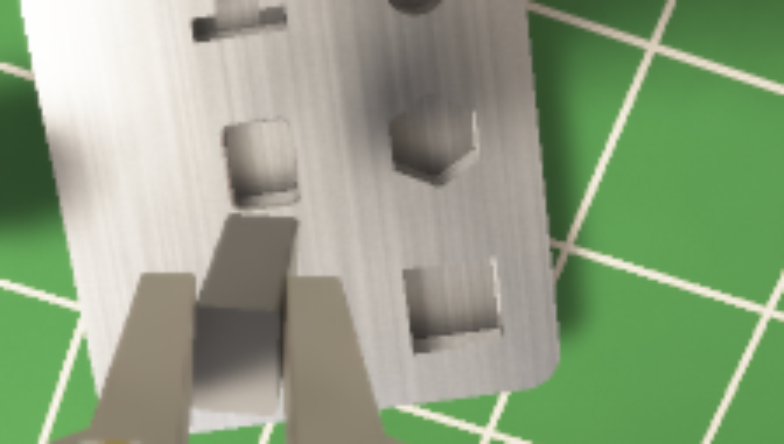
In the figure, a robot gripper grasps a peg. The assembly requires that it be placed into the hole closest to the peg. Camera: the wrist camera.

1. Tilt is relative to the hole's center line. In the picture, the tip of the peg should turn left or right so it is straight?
left
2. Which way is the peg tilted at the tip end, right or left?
Right
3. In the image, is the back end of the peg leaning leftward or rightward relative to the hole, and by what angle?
Leftward, 6°
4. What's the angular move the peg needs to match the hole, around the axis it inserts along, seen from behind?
10 degrees counterclockwise
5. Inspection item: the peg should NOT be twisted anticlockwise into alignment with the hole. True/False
False
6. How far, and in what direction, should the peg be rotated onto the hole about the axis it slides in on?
10 degrees counterclockwise
